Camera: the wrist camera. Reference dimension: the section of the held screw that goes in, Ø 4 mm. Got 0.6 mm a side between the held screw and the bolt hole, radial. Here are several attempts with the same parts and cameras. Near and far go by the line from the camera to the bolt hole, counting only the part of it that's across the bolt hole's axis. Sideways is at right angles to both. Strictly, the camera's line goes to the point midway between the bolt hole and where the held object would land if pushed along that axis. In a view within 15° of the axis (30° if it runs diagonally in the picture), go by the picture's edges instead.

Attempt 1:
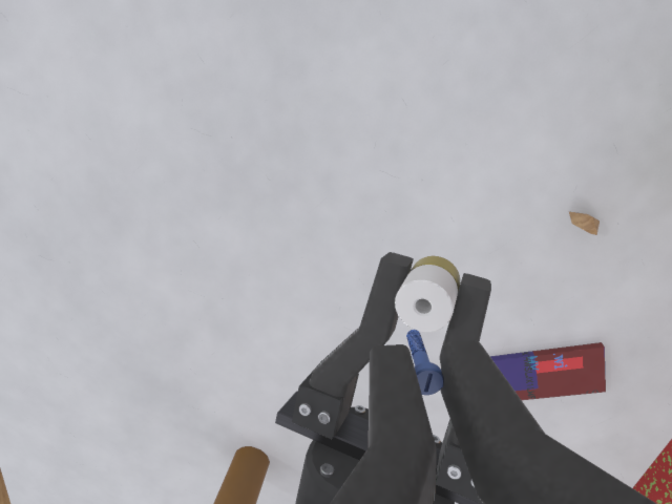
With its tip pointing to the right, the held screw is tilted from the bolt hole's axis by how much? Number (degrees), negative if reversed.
-20
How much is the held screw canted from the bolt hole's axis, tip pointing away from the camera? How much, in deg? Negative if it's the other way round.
7
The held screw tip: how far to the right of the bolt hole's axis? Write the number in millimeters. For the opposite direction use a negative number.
0.5
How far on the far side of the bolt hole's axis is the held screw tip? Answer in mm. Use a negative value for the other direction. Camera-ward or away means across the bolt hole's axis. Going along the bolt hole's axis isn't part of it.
1.3
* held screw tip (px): [413, 335]

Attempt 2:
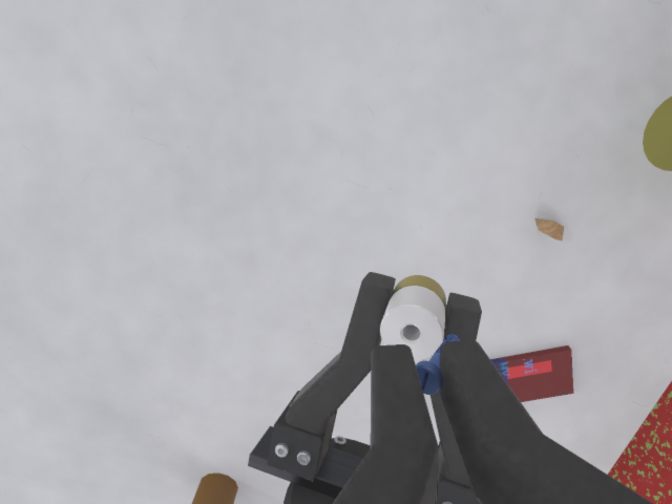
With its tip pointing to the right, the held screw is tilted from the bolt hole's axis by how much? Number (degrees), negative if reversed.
17
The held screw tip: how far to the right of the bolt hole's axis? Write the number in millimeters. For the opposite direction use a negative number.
11.6
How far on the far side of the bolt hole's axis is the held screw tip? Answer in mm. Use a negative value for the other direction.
-1.2
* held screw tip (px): [453, 340]

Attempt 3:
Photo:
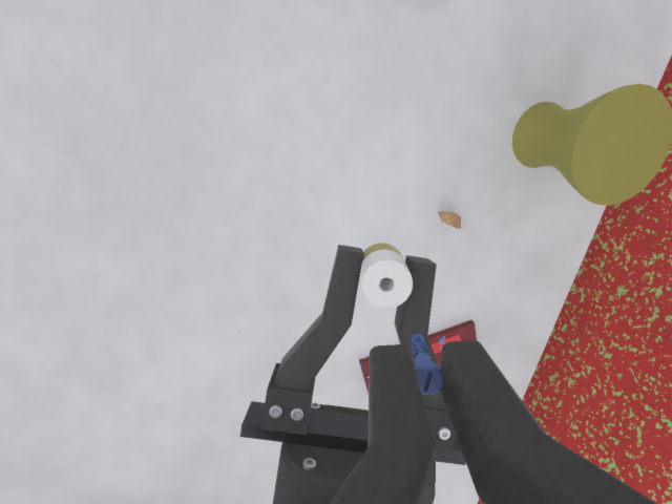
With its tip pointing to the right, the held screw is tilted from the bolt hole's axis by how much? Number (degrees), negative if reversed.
3
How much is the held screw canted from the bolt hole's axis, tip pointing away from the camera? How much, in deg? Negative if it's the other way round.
3
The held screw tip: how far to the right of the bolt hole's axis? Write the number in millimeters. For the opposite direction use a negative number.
4.0
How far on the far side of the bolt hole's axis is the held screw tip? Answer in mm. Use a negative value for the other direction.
6.3
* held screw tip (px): [417, 339]

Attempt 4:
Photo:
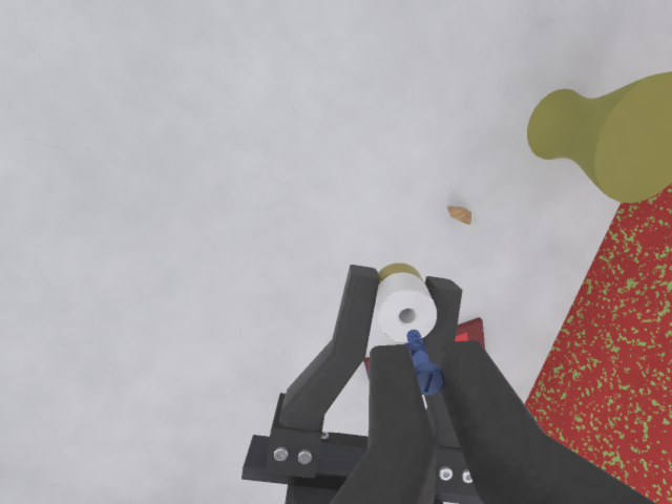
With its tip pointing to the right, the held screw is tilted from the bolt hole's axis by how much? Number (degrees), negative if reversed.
0
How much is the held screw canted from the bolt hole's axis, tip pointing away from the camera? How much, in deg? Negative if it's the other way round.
0
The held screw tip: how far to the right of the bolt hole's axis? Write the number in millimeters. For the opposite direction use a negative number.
0.0
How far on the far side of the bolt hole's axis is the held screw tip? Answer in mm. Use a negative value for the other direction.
0.0
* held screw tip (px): [413, 335]

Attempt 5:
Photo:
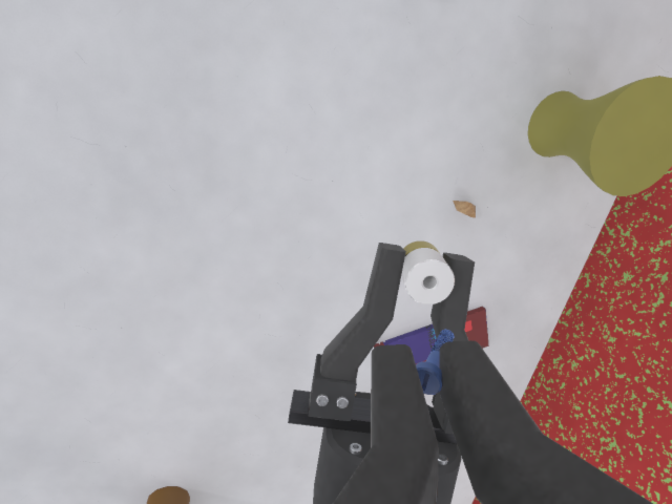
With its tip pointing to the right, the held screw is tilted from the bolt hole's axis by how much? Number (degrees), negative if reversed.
26
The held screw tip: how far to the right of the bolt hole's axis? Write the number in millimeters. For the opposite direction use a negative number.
-2.4
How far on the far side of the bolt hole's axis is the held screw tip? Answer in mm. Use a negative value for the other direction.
-2.9
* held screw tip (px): [447, 335]

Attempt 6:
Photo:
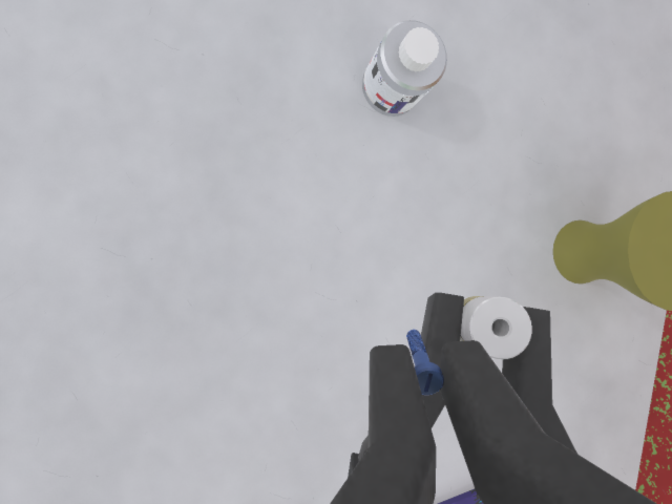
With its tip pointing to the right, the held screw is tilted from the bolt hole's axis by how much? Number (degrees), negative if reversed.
-2
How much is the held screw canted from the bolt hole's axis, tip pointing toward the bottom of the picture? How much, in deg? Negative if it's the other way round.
-25
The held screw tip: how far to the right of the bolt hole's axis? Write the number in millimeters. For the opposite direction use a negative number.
-26.6
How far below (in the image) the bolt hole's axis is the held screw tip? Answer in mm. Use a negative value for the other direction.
1.5
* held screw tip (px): [413, 335]

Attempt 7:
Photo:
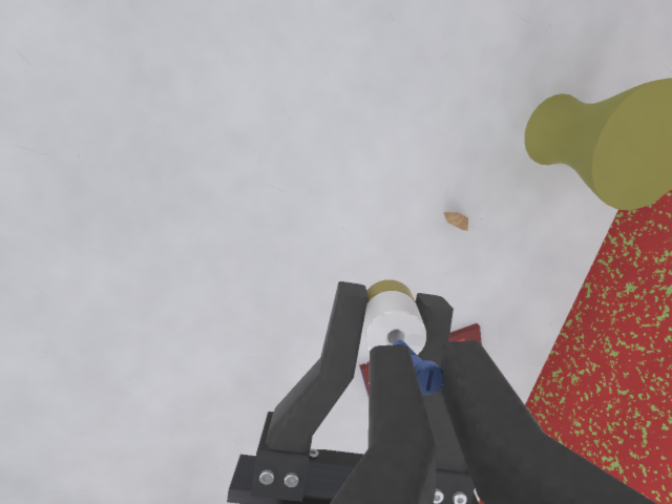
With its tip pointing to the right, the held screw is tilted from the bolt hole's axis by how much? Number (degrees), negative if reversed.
-14
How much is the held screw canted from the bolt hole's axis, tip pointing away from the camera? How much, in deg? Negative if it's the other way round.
7
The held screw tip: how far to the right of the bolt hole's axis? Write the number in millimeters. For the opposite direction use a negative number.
0.3
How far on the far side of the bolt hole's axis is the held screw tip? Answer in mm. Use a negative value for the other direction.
-1.3
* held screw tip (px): [398, 345]

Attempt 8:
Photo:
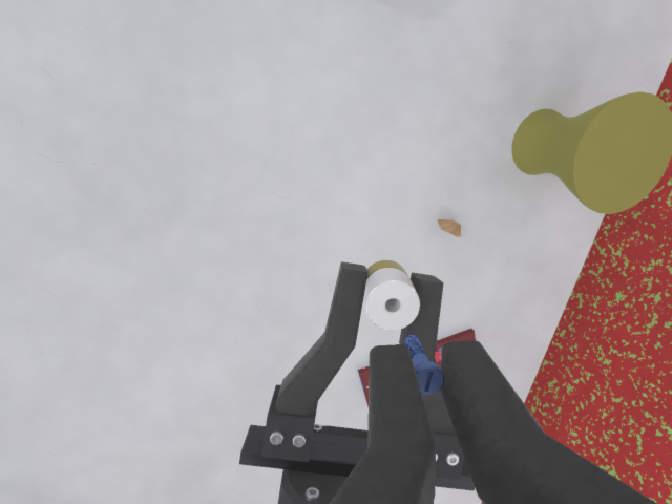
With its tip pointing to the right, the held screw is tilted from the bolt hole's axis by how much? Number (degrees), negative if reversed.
-2
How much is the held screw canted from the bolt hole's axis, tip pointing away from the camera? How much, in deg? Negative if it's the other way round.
3
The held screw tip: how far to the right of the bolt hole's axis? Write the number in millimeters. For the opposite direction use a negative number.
2.0
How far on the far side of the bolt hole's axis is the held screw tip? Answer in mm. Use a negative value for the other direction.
1.5
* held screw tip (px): [411, 341]
